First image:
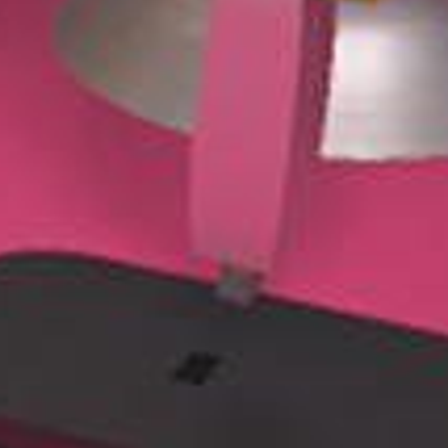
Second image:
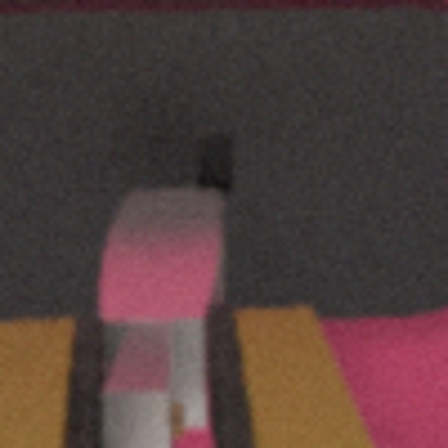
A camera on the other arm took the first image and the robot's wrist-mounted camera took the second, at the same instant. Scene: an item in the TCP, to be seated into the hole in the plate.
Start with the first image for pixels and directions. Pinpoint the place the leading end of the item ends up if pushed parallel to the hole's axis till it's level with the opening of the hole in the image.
[239, 365]
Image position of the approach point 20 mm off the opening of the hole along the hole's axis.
[199, 190]
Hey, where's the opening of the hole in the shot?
[196, 368]
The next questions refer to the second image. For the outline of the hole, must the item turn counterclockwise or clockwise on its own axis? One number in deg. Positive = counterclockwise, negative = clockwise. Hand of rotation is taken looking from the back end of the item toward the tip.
-1
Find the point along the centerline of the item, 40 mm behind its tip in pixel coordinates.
[151, 395]
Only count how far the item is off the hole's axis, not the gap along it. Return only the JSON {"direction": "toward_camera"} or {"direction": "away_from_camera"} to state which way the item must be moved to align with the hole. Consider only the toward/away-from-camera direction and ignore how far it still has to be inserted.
{"direction": "toward_camera"}
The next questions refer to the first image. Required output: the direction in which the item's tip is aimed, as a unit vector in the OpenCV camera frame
[-0.11, 0.84, 0.53]
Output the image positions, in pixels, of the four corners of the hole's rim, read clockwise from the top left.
[192, 350], [224, 357], [200, 386], [168, 378]
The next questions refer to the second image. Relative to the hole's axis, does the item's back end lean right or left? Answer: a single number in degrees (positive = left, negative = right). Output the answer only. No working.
5
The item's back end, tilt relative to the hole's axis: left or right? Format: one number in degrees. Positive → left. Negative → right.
5
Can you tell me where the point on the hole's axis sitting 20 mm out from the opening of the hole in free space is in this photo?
[224, 233]
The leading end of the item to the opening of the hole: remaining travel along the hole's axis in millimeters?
8.9 mm
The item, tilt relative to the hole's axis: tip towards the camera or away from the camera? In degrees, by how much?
Away, 1 degree
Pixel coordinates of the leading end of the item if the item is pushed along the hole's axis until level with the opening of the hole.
[177, 186]
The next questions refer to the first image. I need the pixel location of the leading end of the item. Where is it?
[242, 288]
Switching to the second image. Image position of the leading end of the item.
[180, 216]
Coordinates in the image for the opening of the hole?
[214, 164]
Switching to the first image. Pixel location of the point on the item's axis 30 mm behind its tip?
[273, 13]
